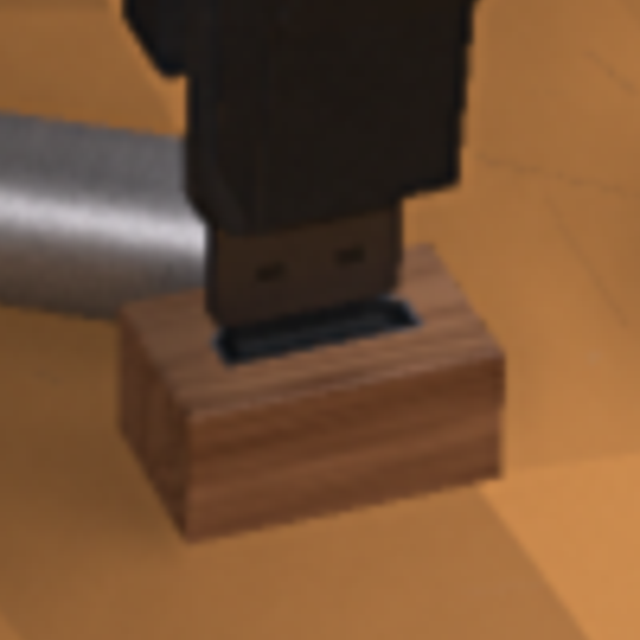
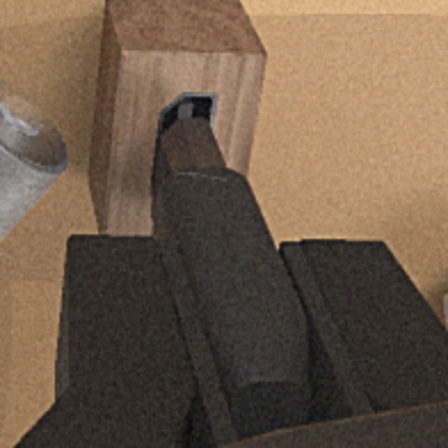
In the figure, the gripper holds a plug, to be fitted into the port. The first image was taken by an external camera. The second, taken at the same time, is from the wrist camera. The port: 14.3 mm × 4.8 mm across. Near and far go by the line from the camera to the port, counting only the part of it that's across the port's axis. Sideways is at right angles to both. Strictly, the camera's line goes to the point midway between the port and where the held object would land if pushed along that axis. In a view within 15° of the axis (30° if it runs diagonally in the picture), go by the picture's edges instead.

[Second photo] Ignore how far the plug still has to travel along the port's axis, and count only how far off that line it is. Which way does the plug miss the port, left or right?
left
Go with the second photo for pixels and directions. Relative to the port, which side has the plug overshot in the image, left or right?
Left
